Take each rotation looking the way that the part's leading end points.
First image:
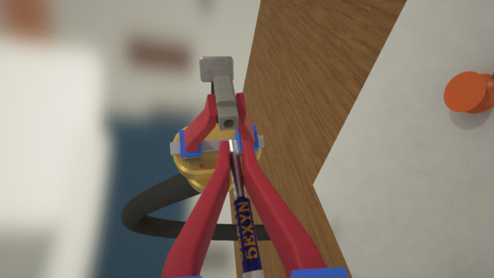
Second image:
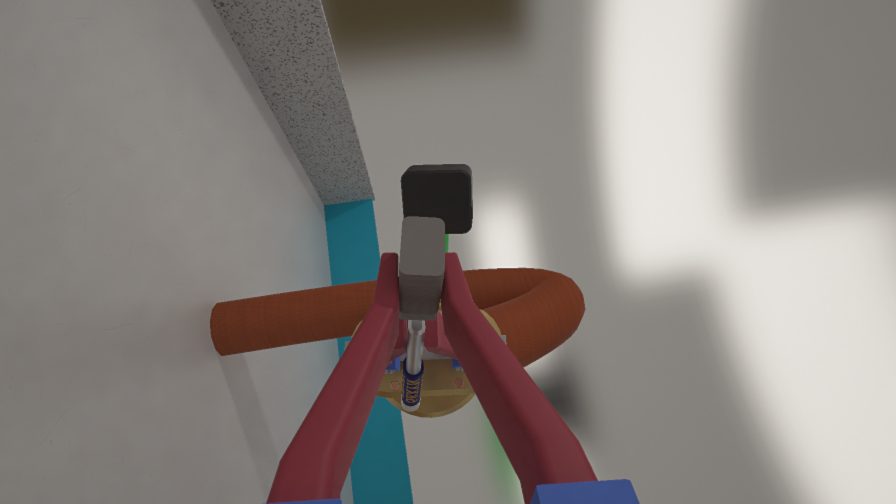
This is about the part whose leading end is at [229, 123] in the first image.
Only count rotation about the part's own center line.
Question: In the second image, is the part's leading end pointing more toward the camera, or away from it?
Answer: away
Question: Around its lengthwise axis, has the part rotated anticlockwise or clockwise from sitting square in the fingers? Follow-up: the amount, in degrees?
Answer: clockwise, 4°
